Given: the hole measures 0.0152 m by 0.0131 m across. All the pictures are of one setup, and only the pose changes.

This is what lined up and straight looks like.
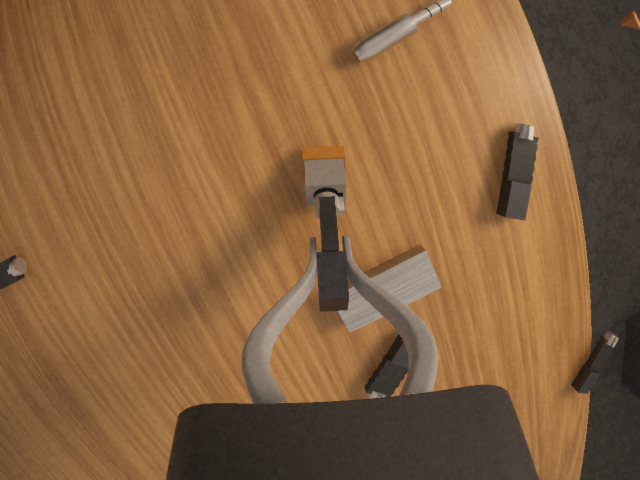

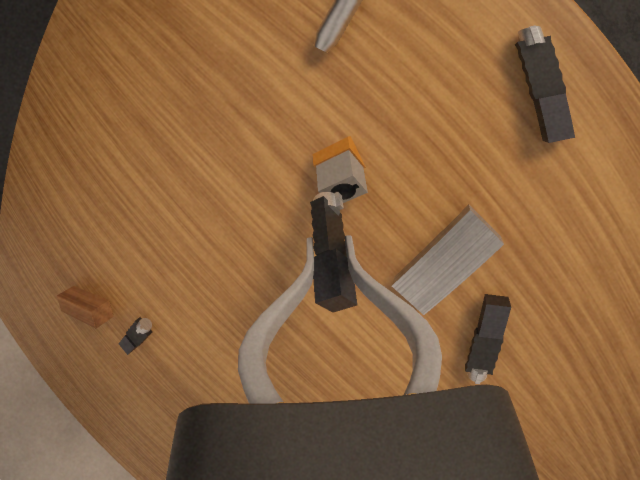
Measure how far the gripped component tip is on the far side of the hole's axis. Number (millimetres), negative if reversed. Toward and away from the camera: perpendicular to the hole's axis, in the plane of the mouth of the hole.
0

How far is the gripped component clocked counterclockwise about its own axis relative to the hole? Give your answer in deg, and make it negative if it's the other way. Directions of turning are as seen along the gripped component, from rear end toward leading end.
-0.9

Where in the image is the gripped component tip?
(325, 199)

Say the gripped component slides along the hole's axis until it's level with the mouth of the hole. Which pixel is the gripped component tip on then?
(325, 194)

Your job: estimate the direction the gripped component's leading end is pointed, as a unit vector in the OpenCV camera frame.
[-0.08, -0.84, 0.54]
